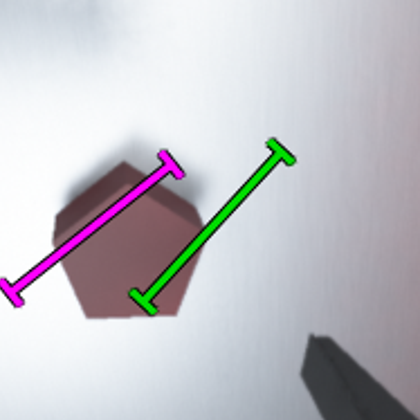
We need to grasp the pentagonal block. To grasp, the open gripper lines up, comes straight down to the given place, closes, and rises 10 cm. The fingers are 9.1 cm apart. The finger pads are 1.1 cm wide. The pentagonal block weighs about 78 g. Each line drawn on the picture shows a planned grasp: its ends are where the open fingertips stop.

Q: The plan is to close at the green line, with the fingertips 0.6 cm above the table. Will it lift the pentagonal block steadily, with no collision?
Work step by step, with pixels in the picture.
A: Open fingertips: [143, 301] and [281, 151]
Way in: clear.
The fingers overlap it by 2.6 cm from their tips.
They only catch its edge, so the first finger pushes it aside.
Answer: No
